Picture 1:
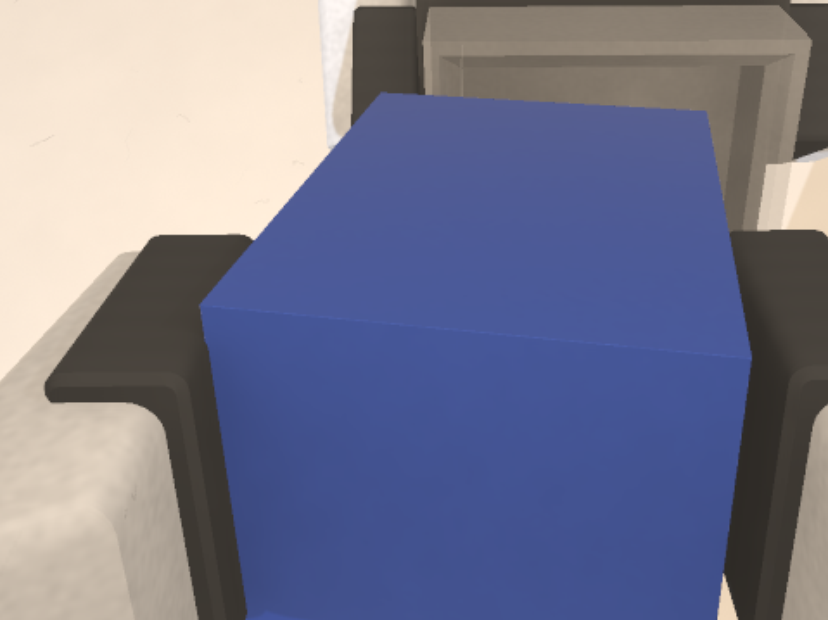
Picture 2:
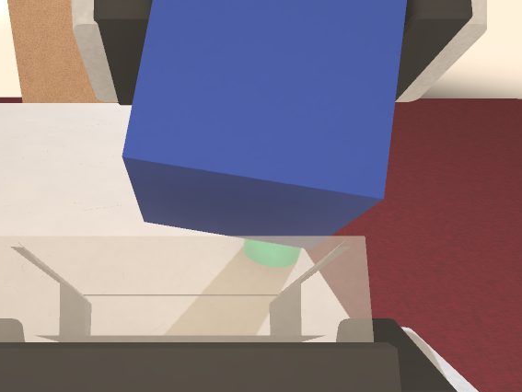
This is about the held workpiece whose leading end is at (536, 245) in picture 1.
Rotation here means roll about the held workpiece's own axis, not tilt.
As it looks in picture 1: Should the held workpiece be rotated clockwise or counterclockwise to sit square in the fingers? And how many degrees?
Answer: 0°
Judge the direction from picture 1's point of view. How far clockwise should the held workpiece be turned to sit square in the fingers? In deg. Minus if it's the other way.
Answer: 0
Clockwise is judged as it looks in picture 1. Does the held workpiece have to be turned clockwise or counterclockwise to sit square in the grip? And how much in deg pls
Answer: 0°
